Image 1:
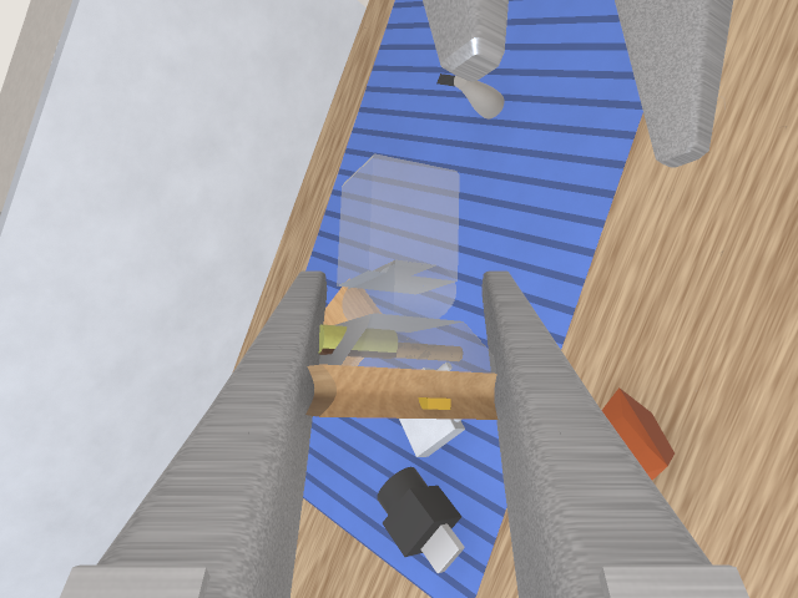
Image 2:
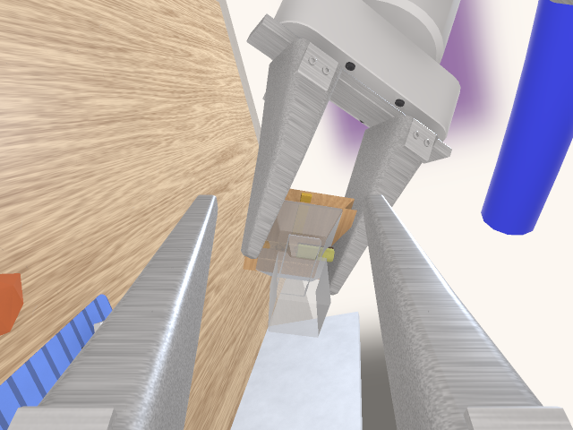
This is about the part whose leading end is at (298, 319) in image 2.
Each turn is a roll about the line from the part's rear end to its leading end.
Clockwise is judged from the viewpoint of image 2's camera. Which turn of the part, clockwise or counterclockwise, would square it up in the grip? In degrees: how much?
Clockwise, 24°
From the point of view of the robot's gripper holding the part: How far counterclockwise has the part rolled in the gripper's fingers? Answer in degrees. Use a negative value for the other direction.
-24
